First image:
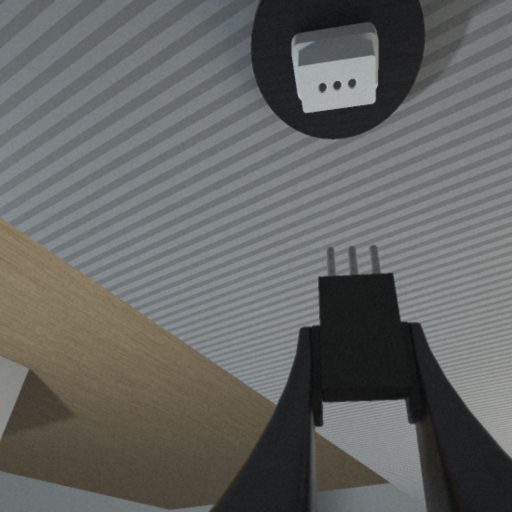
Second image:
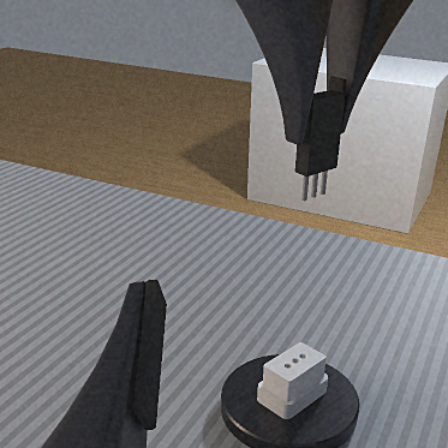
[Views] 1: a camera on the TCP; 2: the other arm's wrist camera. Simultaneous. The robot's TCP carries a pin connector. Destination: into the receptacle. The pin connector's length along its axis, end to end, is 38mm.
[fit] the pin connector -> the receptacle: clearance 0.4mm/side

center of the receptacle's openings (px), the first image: (337, 85)
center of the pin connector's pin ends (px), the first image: (351, 249)
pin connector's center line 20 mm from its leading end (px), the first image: (358, 317)
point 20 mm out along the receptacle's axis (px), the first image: (340, 118)
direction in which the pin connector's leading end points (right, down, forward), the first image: [-0.01, -0.84, 0.54]
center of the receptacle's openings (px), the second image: (295, 360)
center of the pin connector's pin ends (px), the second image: (313, 196)
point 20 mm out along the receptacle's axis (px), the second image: (299, 323)
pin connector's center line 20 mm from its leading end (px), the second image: (318, 144)
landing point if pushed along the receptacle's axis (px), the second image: (297, 361)
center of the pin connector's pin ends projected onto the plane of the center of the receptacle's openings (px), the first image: (336, 82)

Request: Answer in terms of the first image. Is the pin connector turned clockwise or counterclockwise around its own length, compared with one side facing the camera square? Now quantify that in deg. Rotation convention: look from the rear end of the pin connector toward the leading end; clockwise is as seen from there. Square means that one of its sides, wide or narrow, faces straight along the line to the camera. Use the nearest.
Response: clockwise, 5°

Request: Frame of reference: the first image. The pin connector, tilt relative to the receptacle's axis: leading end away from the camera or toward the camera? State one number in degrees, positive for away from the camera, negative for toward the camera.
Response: 0

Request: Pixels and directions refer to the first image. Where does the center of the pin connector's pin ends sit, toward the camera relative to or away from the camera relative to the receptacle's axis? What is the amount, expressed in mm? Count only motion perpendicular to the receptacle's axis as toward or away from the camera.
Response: toward, 1 mm

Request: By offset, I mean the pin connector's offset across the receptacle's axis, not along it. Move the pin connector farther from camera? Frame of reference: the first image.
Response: Yes
